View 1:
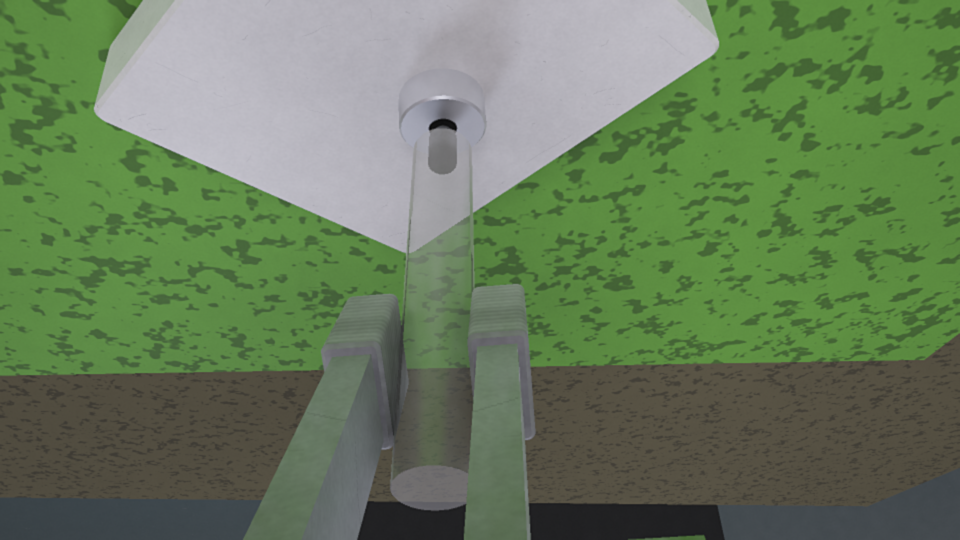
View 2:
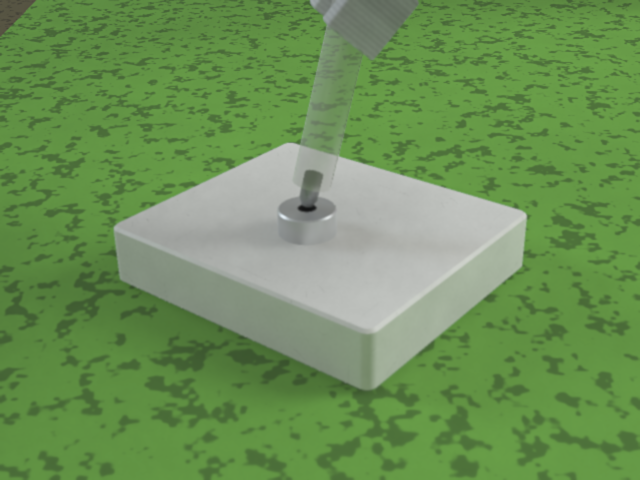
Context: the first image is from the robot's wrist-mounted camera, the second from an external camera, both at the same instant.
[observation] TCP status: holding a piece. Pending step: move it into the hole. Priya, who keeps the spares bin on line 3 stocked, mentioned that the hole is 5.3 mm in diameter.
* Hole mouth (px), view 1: [442, 128]
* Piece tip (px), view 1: [443, 132]
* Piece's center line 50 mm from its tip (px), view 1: [437, 344]
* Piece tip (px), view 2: [306, 204]
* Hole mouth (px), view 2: [307, 208]
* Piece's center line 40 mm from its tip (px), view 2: [340, 60]
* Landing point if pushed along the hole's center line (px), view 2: [306, 208]
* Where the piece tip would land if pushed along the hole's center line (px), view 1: [442, 128]

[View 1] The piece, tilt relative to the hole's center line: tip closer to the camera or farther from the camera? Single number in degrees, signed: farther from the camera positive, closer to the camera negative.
13

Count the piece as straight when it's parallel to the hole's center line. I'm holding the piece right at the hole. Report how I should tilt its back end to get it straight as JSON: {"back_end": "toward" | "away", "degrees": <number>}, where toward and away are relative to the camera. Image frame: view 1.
{"back_end": "away", "degrees": 13}

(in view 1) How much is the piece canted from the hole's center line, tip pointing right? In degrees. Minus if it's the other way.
2

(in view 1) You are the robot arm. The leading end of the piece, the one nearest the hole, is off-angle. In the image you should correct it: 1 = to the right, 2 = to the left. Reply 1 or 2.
2
